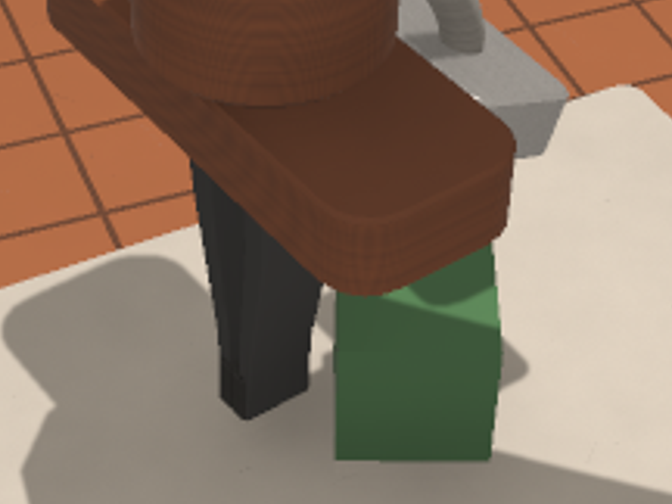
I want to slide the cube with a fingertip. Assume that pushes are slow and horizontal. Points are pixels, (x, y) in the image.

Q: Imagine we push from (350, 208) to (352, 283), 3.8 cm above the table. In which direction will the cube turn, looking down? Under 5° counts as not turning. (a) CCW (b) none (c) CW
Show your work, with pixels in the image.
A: In the image, it goes mostly down.
The center of mass is at (413, 351). Projected to the push's height, it's at (415, 321).
The push's line passes left of the center of mass.
Pushing down, left of the center of mass, turns it counterclockwise.
Answer: a
